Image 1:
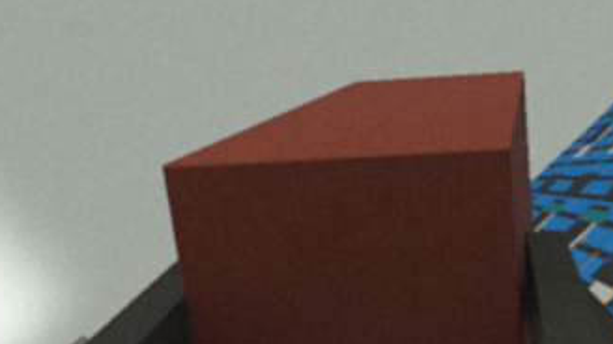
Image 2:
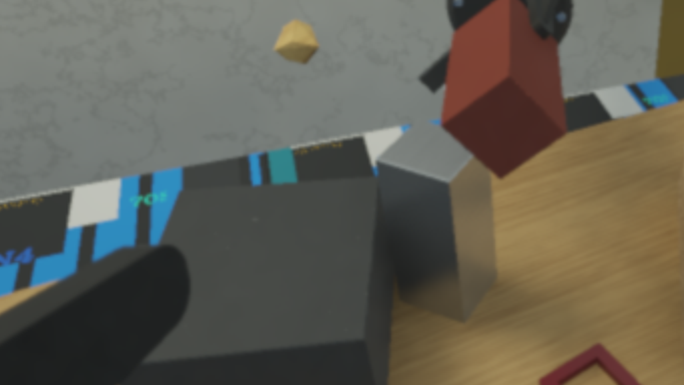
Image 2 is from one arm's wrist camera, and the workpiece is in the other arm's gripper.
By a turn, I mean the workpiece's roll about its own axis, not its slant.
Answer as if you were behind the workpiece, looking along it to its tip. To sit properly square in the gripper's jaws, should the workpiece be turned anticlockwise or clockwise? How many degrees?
Clockwise, 3°
